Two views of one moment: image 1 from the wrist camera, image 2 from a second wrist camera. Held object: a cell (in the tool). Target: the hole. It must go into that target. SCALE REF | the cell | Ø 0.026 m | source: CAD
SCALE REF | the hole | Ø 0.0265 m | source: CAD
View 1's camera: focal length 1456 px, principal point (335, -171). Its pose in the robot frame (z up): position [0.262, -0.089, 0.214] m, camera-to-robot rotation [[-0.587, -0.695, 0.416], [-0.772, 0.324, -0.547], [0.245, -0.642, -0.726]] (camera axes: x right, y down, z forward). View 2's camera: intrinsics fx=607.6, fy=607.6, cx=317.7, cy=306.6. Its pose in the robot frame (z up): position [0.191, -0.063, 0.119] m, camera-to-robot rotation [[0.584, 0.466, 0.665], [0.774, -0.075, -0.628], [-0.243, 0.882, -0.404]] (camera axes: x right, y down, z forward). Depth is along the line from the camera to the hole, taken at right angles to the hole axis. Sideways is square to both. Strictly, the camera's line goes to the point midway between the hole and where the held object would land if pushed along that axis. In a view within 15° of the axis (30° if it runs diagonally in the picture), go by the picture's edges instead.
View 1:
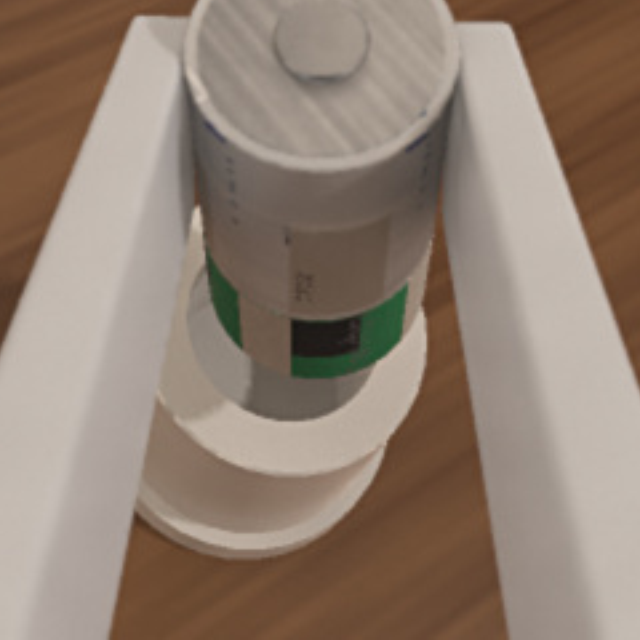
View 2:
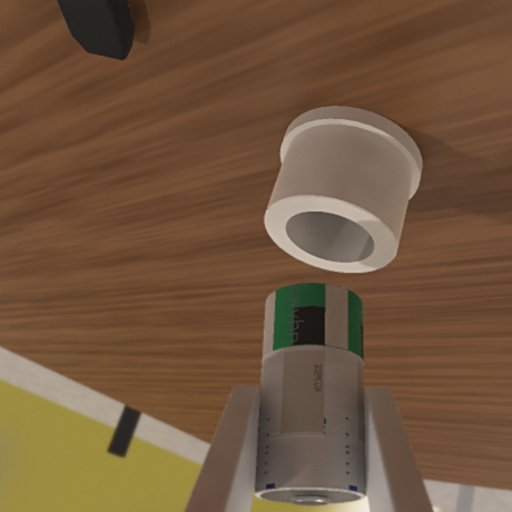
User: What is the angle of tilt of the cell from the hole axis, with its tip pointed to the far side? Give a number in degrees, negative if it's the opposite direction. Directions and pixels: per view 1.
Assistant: 6.4
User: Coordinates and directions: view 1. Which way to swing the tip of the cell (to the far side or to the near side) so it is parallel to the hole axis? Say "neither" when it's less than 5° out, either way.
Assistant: Near side
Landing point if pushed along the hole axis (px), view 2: (334, 232)
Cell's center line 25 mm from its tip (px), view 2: (312, 394)
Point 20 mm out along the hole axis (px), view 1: (321, 255)
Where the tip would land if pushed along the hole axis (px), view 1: (275, 345)
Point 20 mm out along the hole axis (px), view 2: (312, 299)
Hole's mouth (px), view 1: (285, 320)
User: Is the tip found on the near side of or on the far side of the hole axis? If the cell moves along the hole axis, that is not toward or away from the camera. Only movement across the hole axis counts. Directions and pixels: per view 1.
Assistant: Near side
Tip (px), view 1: (316, 271)
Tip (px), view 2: (314, 304)
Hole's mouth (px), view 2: (329, 238)
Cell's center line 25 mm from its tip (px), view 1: (319, 171)
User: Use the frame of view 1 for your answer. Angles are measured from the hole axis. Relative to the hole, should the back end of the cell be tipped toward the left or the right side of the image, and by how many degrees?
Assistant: Toward the right side, 11.5 degrees
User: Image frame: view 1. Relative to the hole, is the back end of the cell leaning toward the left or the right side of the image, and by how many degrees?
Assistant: Toward the left side, 11.5 degrees
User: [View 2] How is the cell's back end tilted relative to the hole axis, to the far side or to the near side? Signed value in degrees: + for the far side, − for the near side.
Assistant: -2.0
